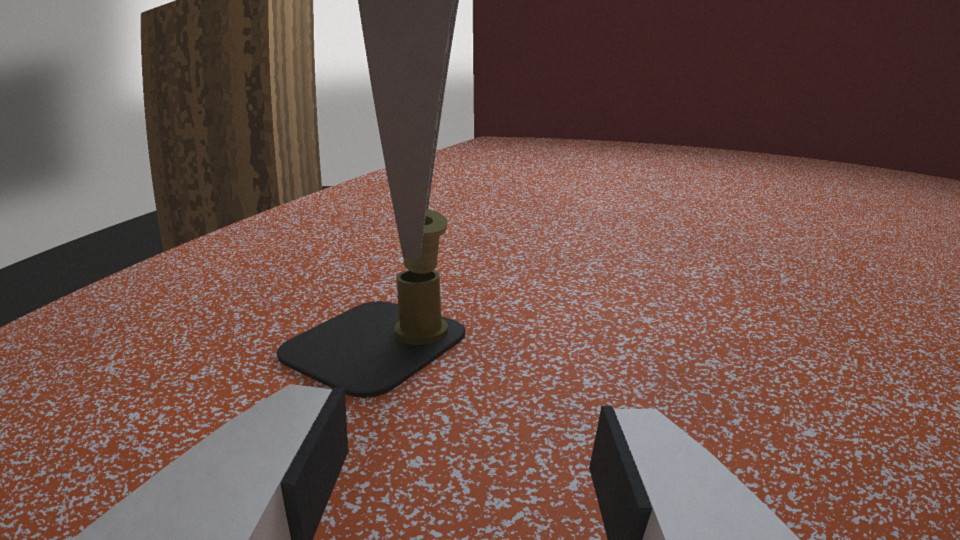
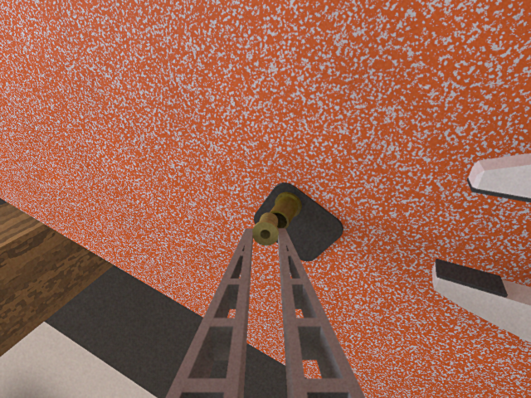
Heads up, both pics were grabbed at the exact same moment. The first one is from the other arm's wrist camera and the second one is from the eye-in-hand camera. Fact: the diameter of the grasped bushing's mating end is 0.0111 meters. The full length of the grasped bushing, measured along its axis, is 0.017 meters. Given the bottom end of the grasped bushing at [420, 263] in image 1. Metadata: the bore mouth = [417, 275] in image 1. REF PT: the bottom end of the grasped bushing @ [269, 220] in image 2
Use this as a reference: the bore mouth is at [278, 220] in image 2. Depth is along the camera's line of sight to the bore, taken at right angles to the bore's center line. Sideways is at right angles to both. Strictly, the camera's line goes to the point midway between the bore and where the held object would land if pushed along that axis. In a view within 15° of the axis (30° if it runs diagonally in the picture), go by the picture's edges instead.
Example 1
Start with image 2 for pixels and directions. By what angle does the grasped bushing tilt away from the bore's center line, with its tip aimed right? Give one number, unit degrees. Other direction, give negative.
-9

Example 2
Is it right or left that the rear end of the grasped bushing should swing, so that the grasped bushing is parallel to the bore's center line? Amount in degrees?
9° left

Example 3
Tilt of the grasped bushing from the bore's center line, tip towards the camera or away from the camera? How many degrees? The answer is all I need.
15° away

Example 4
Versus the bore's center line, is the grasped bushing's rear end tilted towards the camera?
Yes

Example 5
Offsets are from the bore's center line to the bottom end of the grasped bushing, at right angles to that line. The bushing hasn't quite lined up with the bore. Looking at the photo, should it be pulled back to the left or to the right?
It should be pulled back to the right.
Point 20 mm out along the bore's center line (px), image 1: [414, 216]
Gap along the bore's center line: 2.5 mm
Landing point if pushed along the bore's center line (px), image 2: [270, 218]
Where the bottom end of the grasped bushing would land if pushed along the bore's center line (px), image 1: [420, 270]

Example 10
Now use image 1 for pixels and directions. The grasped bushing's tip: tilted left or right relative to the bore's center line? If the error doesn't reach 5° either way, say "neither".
Left

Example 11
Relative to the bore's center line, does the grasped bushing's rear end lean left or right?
Right
